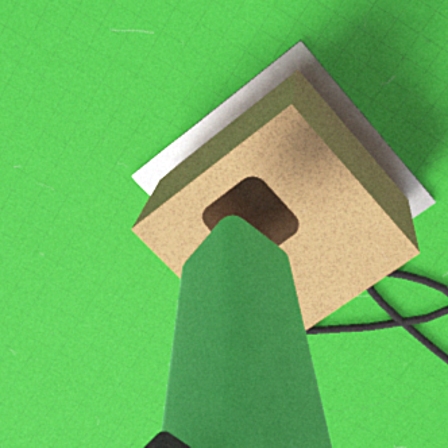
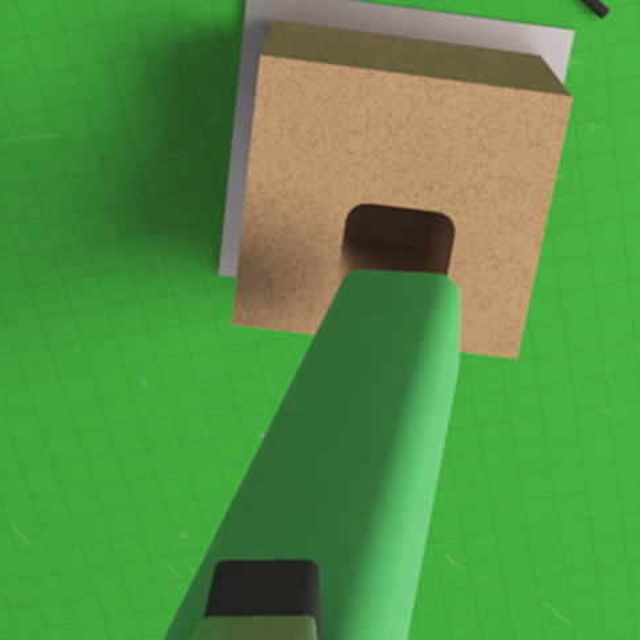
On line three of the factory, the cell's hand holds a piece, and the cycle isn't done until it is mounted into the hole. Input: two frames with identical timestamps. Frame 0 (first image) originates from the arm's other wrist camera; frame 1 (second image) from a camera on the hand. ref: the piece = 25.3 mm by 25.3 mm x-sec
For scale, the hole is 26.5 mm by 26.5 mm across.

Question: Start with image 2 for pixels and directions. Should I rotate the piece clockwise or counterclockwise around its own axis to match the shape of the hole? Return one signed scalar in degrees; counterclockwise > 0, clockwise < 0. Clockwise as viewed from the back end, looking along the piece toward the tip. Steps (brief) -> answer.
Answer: Across its tip, its midline runs from (347, 320) to (454, 327)
Matched to the hole, that would run from (348, 313) to (453, 335)
So it's rolled about 9° counterclockwise
So: -9

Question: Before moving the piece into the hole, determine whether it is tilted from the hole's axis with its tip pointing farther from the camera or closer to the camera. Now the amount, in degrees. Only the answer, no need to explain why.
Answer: farther, 3°

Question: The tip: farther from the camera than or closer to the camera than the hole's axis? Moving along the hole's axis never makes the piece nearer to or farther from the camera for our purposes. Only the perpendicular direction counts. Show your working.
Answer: Image 2: tip at (400, 324), hole at (395, 258)
Image 1: tip at (235, 264), hole at (250, 220)
Let g be the gap along the axis, d the offset away from image 2's camera, and s the offset to the right in image 2
s ≈ -0.2 mm
In image 2 it looks 14.0 mm out along the axis: 0.42 g + 0.91 d = 14.0
In image 1 it looks 13.5 mm out along the axis: 0.47 g - 0.35 d + 0.81 s = 13.5
Solving: g = 30.2 mm, d = 1.5 mm
So: farther

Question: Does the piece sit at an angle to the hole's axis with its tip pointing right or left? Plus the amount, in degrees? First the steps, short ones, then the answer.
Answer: Tip at (400, 324)
50 mm back along its center line: (356, 458)
If it were straight, that would be at (414, 469)
The difference has a component of 56.6 px left
At about 6.04 px/mm, that's 56.6 / 6.04 = 9.4 mm
Its back end leans asin(9.4 / 50) = 11° that way, so its tip points right
So: right, 11°
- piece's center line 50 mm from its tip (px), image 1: (240, 352)
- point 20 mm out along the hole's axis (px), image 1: (243, 250)
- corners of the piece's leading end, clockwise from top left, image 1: (230, 213), (289, 258), (240, 314), (181, 270)
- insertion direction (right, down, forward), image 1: [0.04, -0.34, 0.94]
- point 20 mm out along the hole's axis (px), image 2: (398, 295)
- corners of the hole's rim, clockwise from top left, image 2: (348, 200), (458, 214), (440, 313), (333, 300)
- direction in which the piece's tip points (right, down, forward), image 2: [0.19, -0.29, 0.94]
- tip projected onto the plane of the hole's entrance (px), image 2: (395, 263)
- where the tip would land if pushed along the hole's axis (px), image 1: (247, 217)

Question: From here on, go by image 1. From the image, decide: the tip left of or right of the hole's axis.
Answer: left

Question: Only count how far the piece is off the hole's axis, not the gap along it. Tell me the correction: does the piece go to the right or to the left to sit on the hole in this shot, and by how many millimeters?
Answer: To the right, 1.3 millimeters
